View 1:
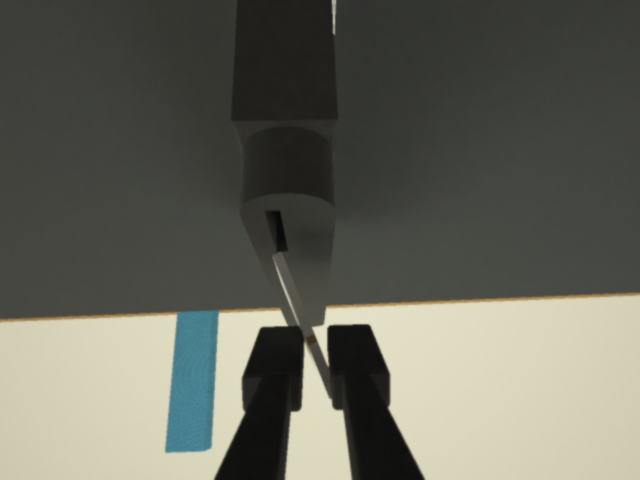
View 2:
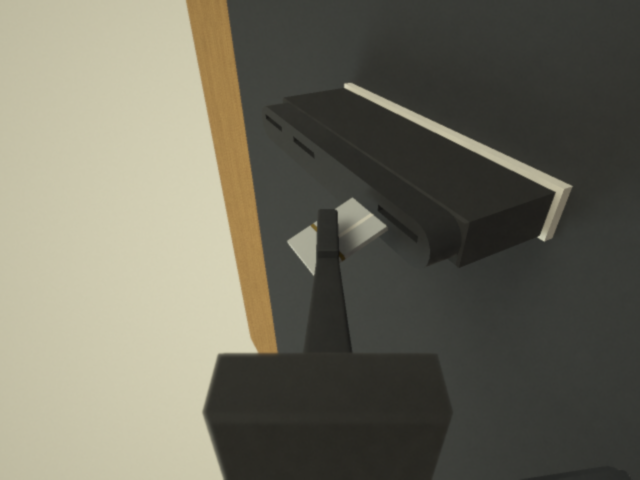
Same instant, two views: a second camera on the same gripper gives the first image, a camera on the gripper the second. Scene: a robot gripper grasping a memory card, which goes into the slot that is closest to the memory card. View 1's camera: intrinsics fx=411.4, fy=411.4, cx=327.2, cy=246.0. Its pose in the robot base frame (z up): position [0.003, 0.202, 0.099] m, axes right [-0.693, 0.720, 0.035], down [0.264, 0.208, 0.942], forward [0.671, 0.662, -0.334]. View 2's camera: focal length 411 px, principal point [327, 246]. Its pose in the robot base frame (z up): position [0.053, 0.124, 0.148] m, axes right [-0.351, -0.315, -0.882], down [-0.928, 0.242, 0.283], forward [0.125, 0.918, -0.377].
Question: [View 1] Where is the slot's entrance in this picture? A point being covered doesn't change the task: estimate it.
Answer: [277, 233]

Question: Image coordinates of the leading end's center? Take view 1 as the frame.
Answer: [281, 268]

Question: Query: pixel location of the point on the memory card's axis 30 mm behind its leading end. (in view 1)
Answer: [329, 388]

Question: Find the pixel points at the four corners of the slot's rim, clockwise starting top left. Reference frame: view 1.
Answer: [264, 210], [280, 210], [288, 251], [276, 251]

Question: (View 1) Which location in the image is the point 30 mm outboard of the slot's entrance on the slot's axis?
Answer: [277, 374]

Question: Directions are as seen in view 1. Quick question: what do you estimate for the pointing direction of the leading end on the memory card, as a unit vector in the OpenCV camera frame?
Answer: [-0.39, -0.87, 0.31]

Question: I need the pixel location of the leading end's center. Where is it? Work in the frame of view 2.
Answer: [369, 212]

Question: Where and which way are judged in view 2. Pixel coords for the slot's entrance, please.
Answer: [396, 222]

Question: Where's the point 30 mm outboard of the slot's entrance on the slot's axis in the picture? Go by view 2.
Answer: [325, 245]

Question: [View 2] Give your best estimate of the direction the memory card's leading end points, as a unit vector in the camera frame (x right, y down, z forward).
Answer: [0.82, -0.55, 0.15]

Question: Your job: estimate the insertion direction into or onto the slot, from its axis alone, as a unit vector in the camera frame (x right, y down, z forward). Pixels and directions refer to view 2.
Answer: [0.88, -0.28, 0.38]

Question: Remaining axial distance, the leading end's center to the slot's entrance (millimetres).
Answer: 5.0 mm

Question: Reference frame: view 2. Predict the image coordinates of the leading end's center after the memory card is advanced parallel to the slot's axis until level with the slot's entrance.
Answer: [380, 209]

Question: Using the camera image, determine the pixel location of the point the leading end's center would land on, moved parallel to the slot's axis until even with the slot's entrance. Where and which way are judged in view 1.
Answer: [281, 249]

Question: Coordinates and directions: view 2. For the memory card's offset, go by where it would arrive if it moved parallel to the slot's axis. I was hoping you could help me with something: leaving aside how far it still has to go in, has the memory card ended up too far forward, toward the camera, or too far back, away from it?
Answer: back

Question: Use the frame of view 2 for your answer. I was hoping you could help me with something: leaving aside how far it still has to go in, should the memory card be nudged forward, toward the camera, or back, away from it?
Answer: forward

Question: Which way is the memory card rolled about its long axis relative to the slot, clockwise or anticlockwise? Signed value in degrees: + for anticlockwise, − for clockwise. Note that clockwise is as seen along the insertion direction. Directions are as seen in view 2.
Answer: 0.0

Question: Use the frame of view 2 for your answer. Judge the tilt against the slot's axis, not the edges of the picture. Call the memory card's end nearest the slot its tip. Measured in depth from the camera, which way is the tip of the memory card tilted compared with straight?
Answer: Toward the camera

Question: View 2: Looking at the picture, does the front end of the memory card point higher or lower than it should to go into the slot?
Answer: higher

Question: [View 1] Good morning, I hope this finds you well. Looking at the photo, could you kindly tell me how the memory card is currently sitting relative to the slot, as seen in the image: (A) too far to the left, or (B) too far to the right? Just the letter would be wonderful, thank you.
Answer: B

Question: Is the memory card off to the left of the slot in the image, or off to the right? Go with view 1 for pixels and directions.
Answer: It's off to the right.
